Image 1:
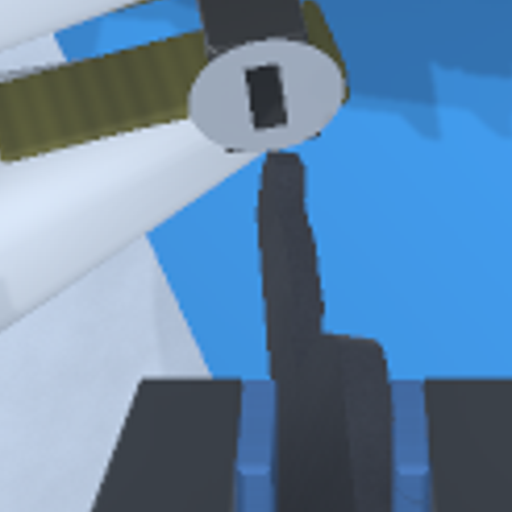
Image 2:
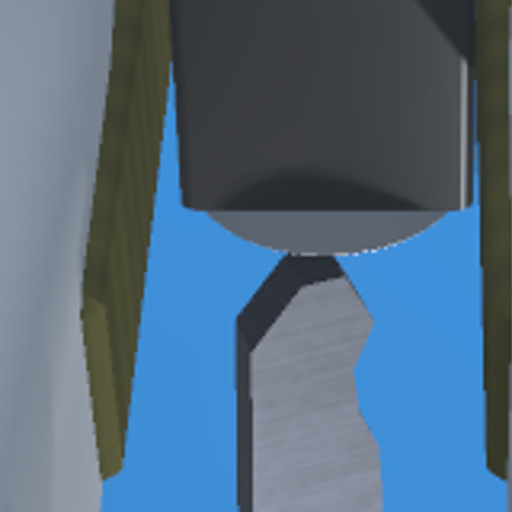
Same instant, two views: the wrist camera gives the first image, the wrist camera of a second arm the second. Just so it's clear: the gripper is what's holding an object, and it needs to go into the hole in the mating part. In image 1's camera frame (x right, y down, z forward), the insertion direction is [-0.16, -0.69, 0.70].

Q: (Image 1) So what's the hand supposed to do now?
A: Swing the object's rear end 5° to the right, pivoting on its tip. Roll it 22° anticlockwise, as seen from its rear end. Move the object 1 mm nearer to the camera. Then guide it straight in.
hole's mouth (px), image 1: (266, 97)
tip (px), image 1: (280, 159)
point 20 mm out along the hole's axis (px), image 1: (304, 274)
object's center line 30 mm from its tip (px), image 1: (307, 459)
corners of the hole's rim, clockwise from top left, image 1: (244, 68), (279, 62), (288, 124), (254, 130)
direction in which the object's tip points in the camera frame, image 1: [-0.08, -0.72, 0.69]
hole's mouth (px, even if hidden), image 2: (330, 153)
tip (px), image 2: (314, 265)
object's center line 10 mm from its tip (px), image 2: (314, 437)
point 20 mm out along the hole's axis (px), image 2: (337, 476)
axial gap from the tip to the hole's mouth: 7 mm
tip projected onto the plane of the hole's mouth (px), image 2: (311, 152)
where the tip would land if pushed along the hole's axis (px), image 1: (268, 103)

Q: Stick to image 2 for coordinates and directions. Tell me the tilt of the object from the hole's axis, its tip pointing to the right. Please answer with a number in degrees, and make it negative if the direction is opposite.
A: 1
